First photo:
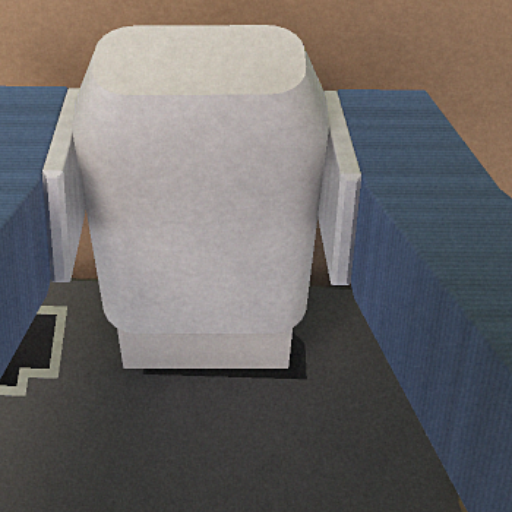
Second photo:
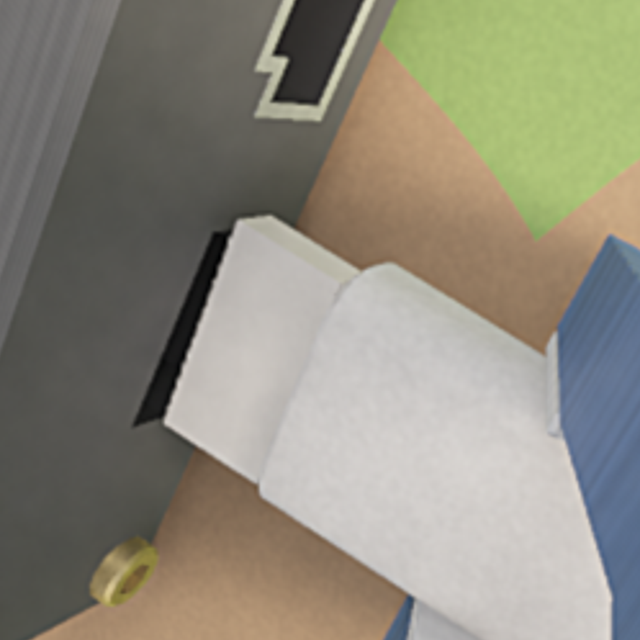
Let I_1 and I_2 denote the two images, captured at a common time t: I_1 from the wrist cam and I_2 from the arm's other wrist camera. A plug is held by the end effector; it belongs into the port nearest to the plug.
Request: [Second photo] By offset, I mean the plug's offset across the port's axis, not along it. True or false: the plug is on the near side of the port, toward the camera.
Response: True
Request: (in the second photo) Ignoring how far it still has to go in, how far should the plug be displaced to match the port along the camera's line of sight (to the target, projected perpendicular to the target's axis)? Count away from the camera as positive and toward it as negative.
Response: +1.3 mm
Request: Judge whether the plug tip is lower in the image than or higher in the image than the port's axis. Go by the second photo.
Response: Higher
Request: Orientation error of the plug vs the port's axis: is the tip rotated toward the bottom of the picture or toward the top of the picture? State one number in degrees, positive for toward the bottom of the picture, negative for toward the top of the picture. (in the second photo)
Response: 2.7
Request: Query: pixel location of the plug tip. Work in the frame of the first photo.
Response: [206, 340]
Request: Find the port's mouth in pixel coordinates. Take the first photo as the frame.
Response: [225, 346]
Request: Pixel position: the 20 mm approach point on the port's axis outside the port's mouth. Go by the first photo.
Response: [234, 246]
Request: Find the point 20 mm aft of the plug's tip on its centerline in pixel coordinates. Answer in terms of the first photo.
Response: [203, 234]
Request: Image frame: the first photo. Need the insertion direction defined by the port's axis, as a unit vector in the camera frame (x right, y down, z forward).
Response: [-0.03, 0.65, 0.76]
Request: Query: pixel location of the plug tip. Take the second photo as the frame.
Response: [224, 317]
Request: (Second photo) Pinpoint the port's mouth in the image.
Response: [199, 327]
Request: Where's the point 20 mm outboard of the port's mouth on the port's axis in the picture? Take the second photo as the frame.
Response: [397, 468]
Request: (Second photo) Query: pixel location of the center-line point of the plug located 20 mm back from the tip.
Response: [433, 450]
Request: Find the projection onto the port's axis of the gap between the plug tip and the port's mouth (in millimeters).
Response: 1.8
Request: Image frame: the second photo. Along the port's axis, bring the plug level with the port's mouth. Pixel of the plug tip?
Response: [206, 304]
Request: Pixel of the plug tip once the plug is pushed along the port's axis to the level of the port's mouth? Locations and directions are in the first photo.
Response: [205, 348]
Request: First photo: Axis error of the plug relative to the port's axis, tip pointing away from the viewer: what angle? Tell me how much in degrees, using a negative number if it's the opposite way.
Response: -0.9
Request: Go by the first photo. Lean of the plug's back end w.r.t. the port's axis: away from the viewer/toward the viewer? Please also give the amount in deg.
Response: 0.9° away
